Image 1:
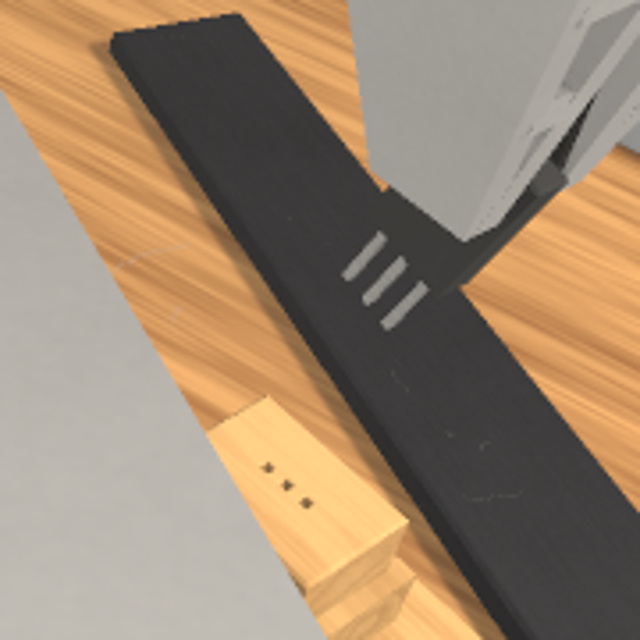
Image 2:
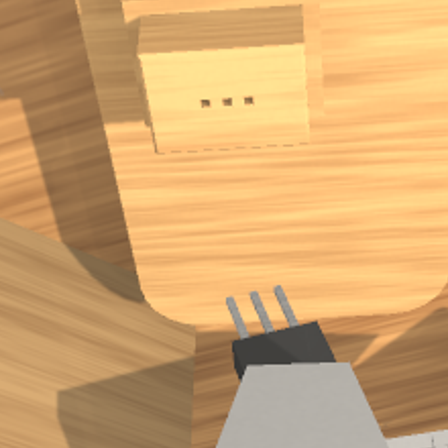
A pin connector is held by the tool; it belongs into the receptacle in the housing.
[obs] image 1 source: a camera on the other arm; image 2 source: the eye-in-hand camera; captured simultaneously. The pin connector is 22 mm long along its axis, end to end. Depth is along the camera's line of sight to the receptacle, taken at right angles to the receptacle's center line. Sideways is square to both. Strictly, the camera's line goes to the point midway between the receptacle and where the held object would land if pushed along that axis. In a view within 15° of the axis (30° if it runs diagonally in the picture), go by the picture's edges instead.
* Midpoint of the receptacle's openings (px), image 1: [286, 484]
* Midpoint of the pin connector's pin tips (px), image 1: [367, 300]
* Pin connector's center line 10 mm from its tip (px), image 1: [430, 232]
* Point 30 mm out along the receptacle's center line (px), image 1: [362, 264]
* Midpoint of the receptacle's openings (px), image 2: [226, 103]
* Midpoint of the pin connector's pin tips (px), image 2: [253, 294]
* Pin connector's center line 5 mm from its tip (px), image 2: [267, 325]
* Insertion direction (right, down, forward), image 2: [-0.02, -0.77, 0.64]
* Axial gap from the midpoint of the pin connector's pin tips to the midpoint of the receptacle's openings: 30 mm
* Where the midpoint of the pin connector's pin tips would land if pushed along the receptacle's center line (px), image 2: [253, 118]
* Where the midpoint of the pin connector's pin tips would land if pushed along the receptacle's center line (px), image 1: [290, 516]
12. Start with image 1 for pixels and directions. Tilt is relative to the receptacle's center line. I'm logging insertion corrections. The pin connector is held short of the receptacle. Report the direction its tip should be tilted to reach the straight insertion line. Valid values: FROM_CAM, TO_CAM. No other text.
TO_CAM
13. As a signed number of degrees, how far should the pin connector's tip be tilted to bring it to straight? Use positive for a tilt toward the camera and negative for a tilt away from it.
+6°
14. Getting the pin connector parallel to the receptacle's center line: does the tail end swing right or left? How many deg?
Left, 15 degrees
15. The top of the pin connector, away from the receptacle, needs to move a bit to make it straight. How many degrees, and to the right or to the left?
15° to the left
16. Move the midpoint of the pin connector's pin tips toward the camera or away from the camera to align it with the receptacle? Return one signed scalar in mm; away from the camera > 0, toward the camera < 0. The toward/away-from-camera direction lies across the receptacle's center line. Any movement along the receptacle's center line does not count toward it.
4
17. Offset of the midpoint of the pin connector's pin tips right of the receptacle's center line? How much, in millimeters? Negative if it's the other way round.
1
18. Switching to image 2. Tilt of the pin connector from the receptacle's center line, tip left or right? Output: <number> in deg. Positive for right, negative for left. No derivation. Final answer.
-16
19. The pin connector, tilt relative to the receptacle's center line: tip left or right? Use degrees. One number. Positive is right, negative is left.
-16
